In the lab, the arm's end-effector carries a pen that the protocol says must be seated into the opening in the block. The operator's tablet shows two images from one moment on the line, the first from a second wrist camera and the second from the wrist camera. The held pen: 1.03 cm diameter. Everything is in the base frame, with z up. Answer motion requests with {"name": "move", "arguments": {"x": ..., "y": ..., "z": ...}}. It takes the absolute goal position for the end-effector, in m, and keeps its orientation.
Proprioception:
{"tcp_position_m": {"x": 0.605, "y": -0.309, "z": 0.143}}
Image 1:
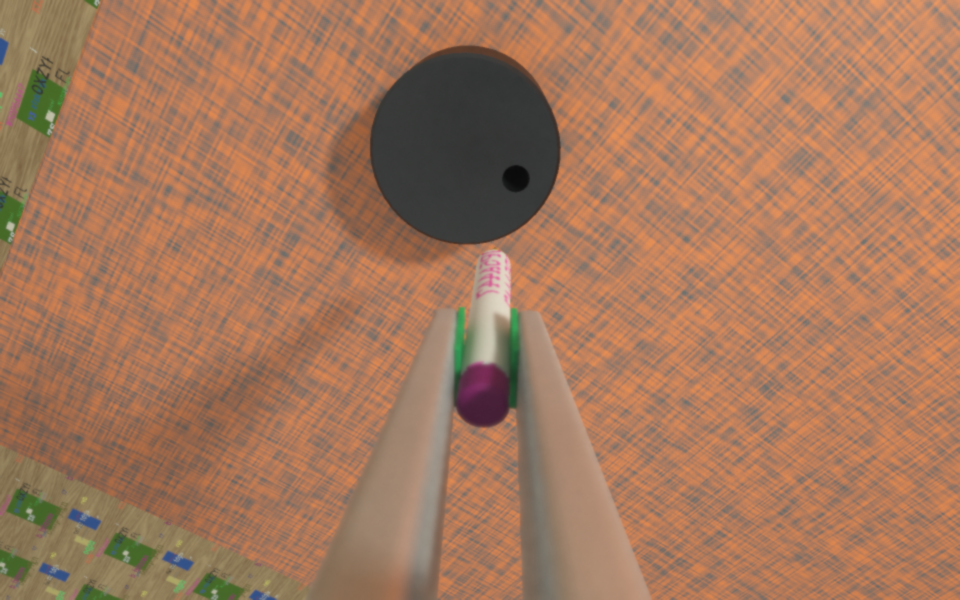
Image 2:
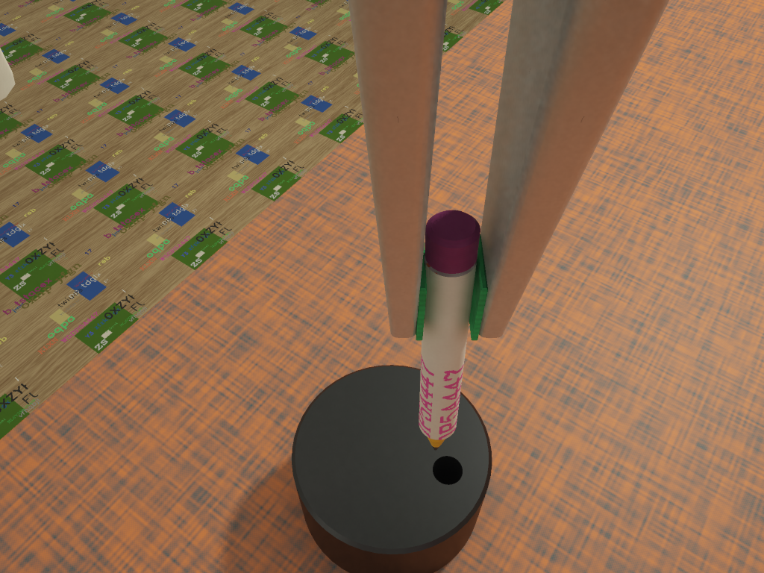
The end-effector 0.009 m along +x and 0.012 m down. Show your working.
Now at {"x": 0.605, "y": -0.309, "z": 0.143}
Move by {"x": 0.009, "y": 0.000, "z": -0.012}
x: 0.605 + 0.009 = 0.614
y: -0.309 + 0.000 = -0.309
z: 0.143 - 0.012 = 0.131
Answer: {"name": "move", "arguments": {"x": 0.614, "y": -0.309, "z": 0.131}}
